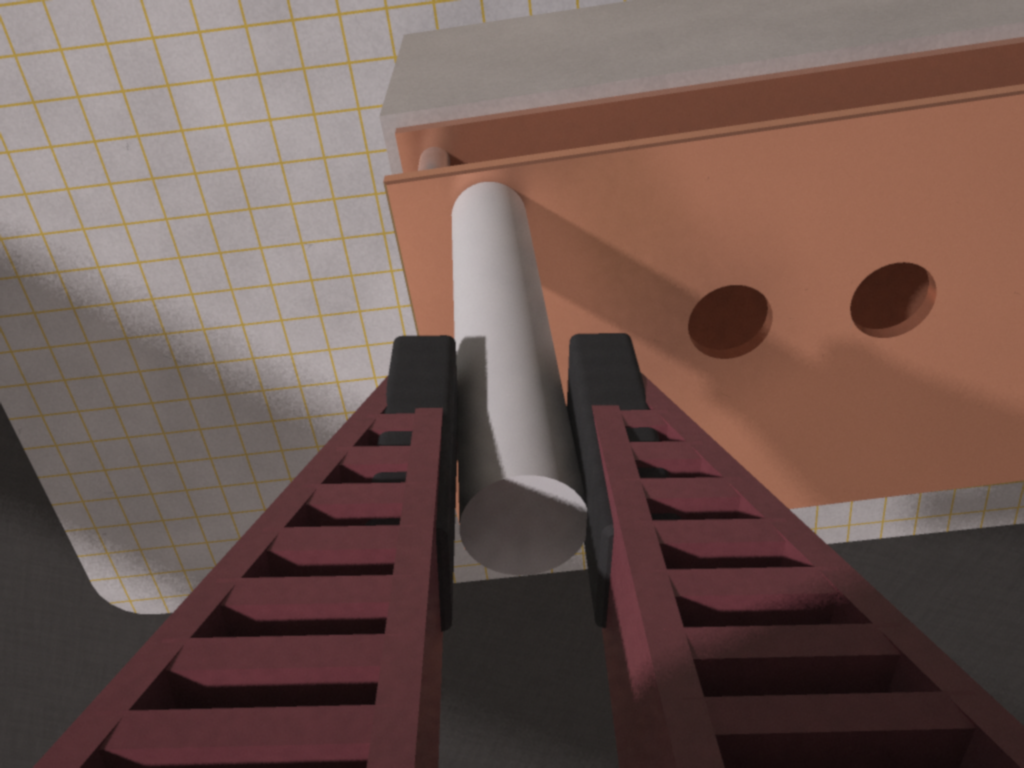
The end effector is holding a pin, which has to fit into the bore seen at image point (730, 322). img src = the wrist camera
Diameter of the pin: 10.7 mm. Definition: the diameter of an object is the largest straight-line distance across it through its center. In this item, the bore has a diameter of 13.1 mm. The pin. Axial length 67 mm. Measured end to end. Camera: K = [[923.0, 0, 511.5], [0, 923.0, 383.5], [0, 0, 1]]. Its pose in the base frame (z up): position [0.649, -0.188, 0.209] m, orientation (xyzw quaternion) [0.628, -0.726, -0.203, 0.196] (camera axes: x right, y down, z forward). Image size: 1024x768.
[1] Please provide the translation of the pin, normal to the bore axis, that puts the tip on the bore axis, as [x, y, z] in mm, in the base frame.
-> [-22.9, -34.4, 0.0]

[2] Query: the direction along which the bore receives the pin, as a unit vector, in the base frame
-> [0.00, 0.00, -1.00]

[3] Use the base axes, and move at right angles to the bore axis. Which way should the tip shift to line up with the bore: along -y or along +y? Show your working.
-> Move right ≈ 30.0 mm, along [0.17, -0.99, 0.00]
Move farther from the camera ≈ 28.4 mm, along [-0.99, -0.17, 0.00]
y: 30.0 × -0.99 + 28.4 × -0.17 = -34.5 mm
Answer: -y

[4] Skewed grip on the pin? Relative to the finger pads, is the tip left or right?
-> left

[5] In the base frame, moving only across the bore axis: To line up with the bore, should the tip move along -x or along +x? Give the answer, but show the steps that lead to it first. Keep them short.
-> Move right ≈ 30.0 mm, along [0.17, -0.99, 0.00]
Move farther from the camera ≈ 28.4 mm, along [-0.99, -0.17, 0.00]
x: 30.0 × 0.17 + 28.4 × -0.99 = -23.0 mm
Answer: -x

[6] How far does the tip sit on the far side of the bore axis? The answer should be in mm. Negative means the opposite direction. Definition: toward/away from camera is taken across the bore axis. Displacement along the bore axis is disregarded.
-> -28.4

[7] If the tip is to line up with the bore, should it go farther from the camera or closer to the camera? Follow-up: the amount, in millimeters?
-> 28.4 mm farther

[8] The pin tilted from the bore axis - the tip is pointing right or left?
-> left

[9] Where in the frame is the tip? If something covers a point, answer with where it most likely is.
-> (489, 217)

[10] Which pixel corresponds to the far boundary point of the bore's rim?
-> (737, 357)

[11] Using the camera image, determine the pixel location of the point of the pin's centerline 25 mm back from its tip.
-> (498, 296)

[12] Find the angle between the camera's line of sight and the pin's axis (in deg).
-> 22

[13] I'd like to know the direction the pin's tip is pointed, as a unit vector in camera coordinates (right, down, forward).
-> [-0.06, -0.53, 0.85]

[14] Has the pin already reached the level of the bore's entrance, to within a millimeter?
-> yes

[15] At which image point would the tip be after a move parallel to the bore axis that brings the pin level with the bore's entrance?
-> (489, 216)

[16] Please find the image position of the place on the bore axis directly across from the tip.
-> (730, 323)

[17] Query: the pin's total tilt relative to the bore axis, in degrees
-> 2
